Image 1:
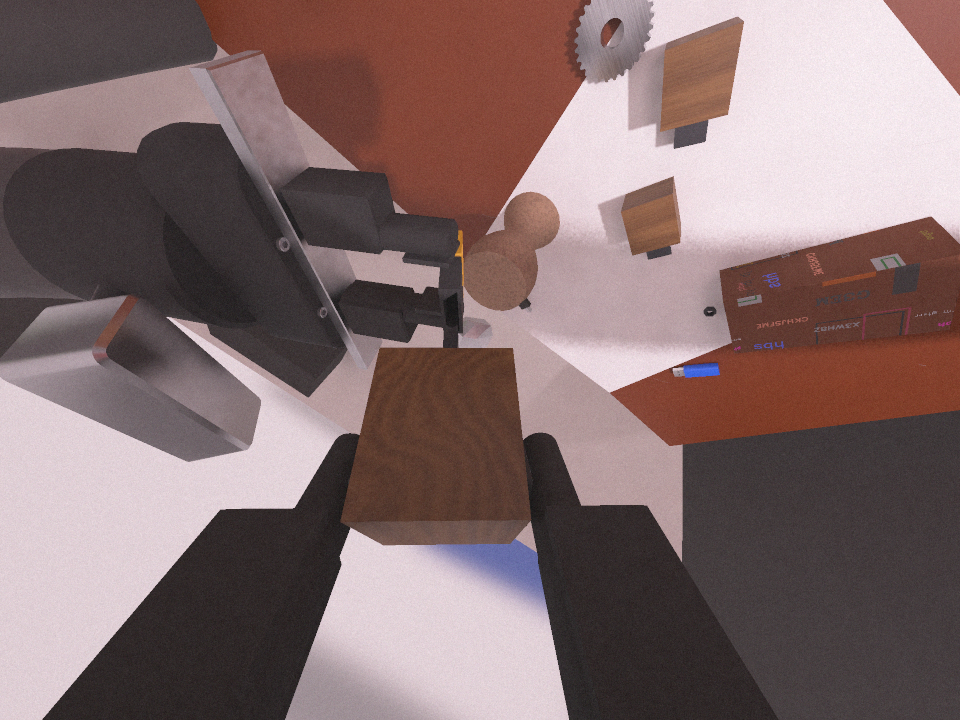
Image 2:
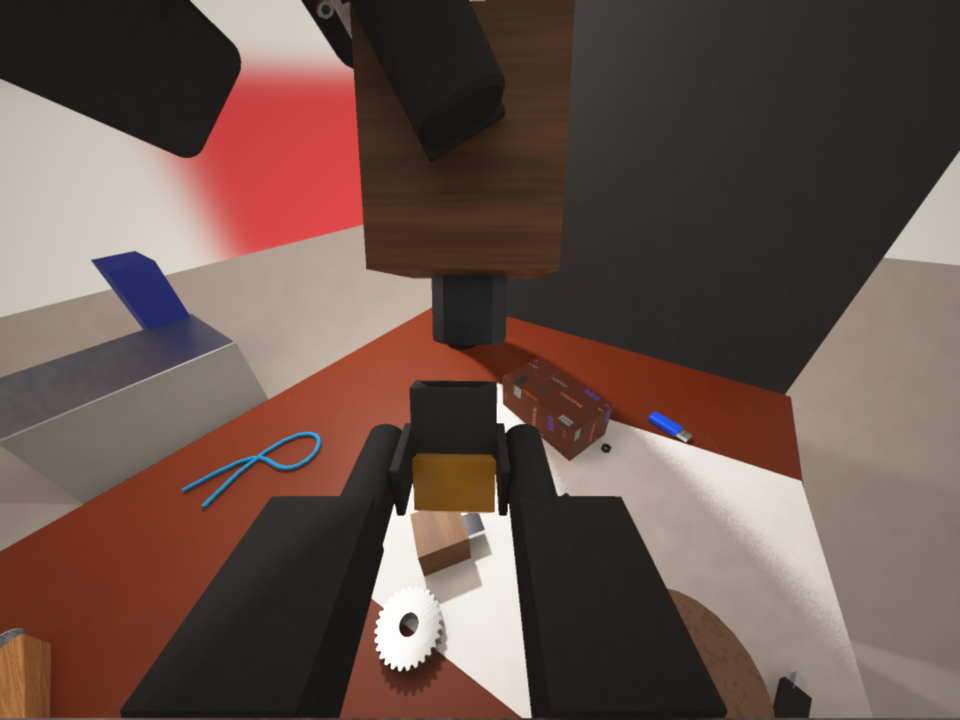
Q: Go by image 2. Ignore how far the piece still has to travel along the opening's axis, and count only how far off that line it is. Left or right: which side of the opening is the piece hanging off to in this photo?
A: right
